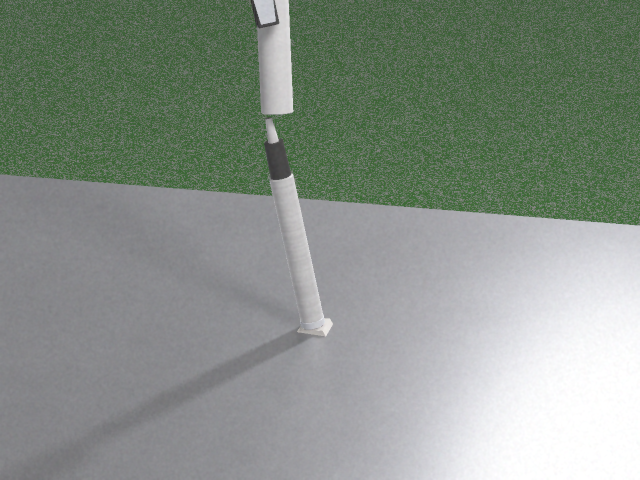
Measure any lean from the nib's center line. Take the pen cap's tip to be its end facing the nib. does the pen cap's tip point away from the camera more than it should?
no

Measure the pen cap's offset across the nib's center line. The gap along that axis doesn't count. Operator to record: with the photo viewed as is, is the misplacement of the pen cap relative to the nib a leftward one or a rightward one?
Rightward

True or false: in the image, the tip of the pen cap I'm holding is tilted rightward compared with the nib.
False

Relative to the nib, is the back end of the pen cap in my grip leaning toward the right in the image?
Yes

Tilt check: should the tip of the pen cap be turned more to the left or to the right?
right
